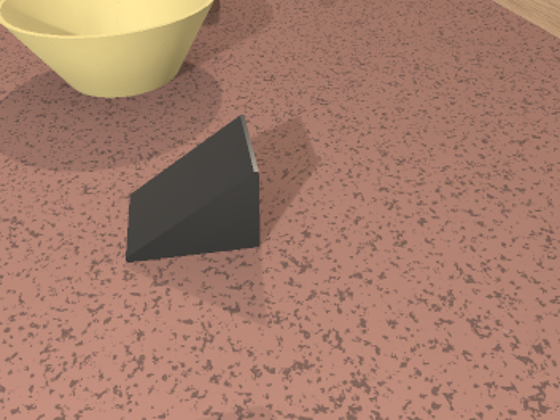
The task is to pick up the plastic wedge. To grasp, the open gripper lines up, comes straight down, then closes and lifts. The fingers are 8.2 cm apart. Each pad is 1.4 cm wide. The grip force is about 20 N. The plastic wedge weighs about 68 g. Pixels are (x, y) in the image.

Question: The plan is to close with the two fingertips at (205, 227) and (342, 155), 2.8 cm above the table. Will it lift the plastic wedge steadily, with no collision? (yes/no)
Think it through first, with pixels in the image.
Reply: Way in: clear.
The fingers overlap it by 1.7 cm from their tips.
They meet a corner or a slope.
That's too steep for friction to hold.
Answer: no
